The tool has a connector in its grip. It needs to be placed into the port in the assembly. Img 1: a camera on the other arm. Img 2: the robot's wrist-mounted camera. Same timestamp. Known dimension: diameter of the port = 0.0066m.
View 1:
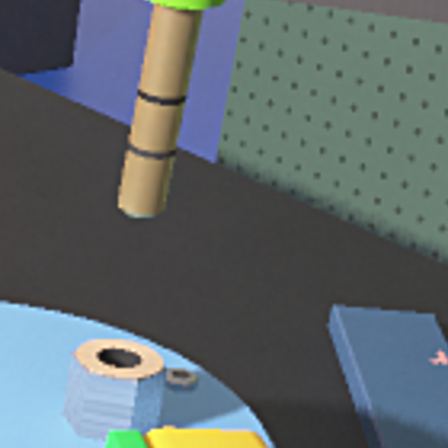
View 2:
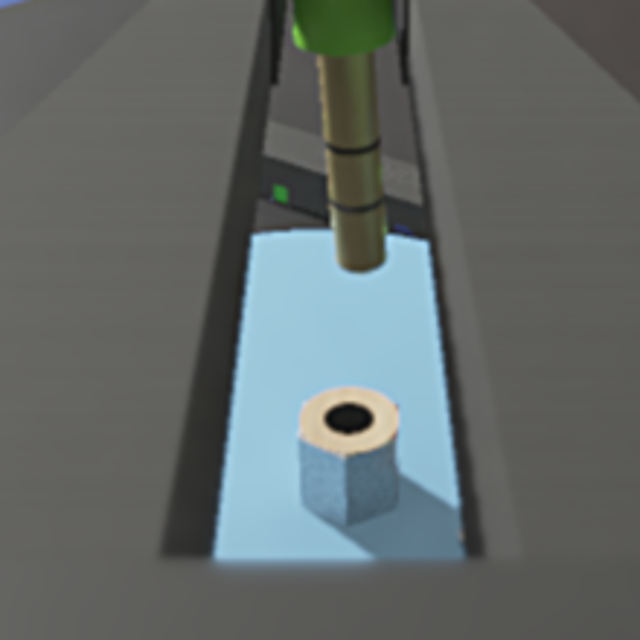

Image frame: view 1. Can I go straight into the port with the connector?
Not yet. Swing the connector's back end 3° farther from the camera, pivoting on its leading end. Move the connector 2.0 mm closer to the camera. Then guide it straight in.
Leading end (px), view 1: [139, 211]
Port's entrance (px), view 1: [119, 358]
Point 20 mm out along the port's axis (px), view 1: [140, 228]
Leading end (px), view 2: [362, 265]
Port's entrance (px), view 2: [349, 418]
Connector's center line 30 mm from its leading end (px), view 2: [345, 35]
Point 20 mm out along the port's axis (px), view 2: [345, 279]
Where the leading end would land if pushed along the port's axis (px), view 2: [365, 416]
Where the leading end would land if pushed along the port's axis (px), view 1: [117, 351]
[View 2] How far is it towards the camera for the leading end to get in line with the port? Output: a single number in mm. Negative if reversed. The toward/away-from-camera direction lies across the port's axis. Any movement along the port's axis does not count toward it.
+0.4
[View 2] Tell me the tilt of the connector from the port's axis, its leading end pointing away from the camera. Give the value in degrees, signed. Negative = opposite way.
+2
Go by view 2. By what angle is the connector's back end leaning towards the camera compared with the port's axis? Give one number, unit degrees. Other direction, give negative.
+2
